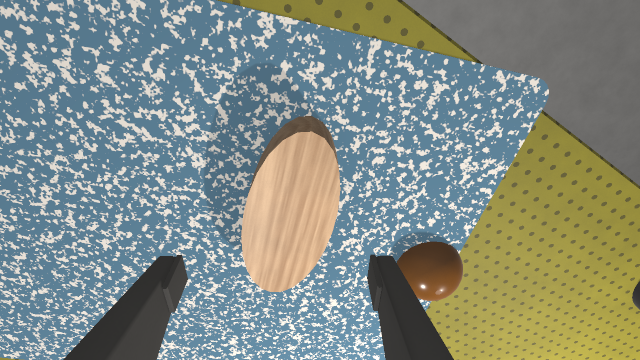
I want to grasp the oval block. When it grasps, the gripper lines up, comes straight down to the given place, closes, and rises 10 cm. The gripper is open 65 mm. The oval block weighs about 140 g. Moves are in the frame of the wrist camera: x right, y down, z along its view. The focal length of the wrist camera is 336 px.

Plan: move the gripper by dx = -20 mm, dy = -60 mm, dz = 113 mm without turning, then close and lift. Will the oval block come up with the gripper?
No

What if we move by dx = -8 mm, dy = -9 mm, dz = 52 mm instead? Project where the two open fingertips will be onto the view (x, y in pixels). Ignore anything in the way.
(211, 222) and (338, 223)

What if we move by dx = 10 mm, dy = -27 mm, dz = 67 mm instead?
(252, 186) and (369, 187)

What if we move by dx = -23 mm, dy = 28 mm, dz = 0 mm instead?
(120, 345) and (305, 343)

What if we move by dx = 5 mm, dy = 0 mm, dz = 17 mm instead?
(215, 255) and (375, 255)
